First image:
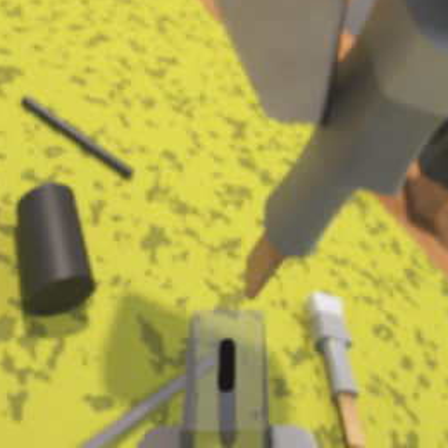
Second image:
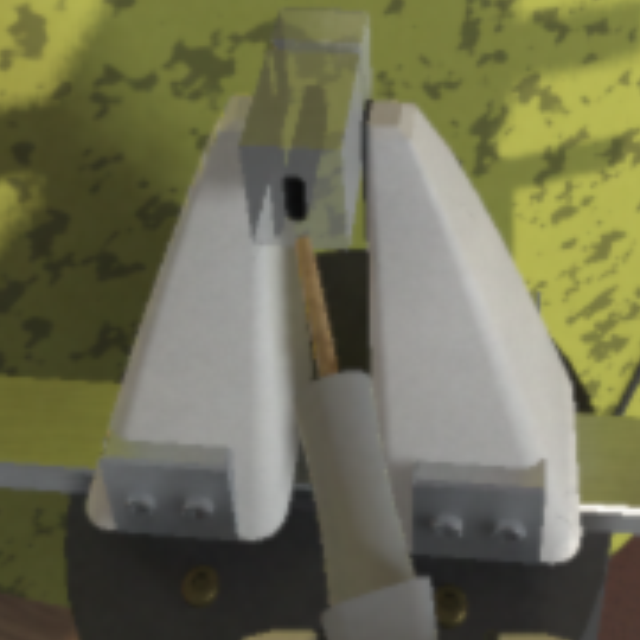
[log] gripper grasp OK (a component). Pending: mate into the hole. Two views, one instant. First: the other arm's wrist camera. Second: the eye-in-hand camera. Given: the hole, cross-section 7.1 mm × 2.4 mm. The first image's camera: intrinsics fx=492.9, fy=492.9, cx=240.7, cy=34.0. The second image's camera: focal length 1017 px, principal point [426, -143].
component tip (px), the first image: [250, 277]
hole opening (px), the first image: [226, 363]
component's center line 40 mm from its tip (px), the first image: [409, 58]
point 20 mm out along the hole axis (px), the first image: [224, 261]
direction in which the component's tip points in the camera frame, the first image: [-0.34, 0.76, 0.56]
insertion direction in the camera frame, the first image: [0.00, 0.89, 0.45]
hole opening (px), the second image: [295, 199]
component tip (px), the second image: [304, 253]
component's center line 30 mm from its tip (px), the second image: [379, 627]
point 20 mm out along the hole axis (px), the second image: [254, 378]
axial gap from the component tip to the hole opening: 10.5 mm
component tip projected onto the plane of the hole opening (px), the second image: [322, 167]
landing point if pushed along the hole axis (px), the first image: [249, 327]
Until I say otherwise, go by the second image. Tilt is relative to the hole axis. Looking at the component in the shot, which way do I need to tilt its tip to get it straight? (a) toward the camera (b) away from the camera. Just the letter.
b
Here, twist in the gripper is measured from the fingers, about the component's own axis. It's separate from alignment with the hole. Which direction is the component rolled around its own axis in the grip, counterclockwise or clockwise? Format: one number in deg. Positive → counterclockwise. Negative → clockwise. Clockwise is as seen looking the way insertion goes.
-1
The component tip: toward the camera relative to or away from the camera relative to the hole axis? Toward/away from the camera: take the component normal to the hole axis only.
toward
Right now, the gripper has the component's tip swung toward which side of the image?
Left
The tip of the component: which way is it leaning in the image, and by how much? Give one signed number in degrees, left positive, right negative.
21°
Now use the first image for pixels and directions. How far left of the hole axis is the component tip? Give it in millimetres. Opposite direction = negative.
-3.2
